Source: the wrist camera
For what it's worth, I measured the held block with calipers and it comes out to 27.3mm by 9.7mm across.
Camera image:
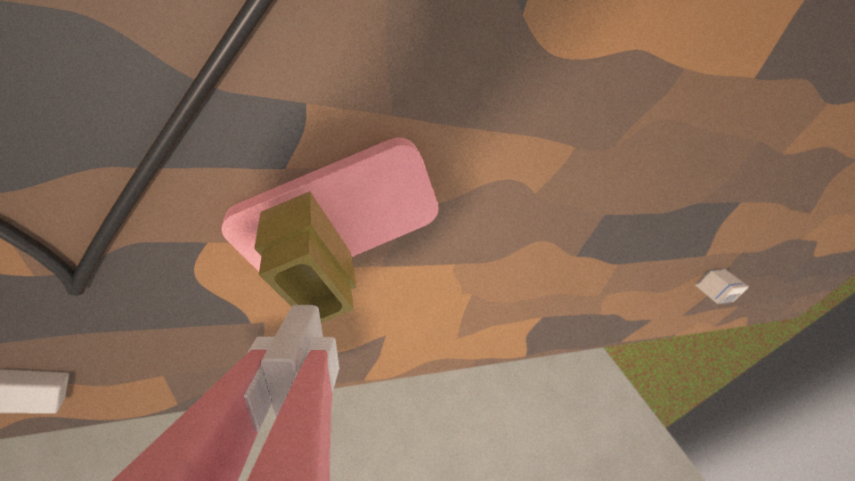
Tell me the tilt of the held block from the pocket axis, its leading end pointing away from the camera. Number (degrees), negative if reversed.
11

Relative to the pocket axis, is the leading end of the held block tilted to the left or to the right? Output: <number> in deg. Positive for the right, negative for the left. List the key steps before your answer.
Leading end at (309, 334)
20 mm back along its center line: (291, 377)
If it were straight, that would be at (310, 384)
The difference has a component of 19.6 px to the left
At about 3.34 px/mm, that's 19.6 / 3.34 = 5.9 mm
Its back end leans asin(5.9 / 20) = 17° that way, so its leading end points to the right
=> 17

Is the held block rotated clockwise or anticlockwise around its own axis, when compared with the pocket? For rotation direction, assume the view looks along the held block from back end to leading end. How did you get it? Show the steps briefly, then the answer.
Across its leading end, its midline runs from (298, 333) to (321, 334)
Matched to the pocket, that would run from (299, 337) to (320, 330)
So it's rolled about 20° clockwise
=> clockwise

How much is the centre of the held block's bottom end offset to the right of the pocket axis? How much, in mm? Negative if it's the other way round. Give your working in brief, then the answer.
Leading end at (309, 334), pocket at (310, 293)
Gap along the axis ≈ 14.3 mm
Pushed straight in, it lands at (309, 304)
Its miss has a component of 1.6 px to the left
Scale that way ≈ 2.66 px/mm
Offset = 1.6 / 2.66 = 0.6 mm
=> -0.6

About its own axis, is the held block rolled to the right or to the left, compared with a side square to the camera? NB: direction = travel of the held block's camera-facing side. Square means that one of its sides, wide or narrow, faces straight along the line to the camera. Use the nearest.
left

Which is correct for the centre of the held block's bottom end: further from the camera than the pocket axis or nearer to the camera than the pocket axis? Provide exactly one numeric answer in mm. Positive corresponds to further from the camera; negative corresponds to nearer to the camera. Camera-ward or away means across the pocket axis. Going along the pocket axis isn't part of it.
6.4

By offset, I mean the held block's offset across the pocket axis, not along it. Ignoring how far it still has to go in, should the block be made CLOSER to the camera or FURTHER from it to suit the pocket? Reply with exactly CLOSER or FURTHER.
CLOSER
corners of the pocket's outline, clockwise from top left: (269, 276), (306, 260), (345, 308), (314, 321)
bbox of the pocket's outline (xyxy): [269, 260, 345, 321]
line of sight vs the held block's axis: 45 degrees
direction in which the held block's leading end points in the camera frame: [-0.01, -0.44, 0.90]
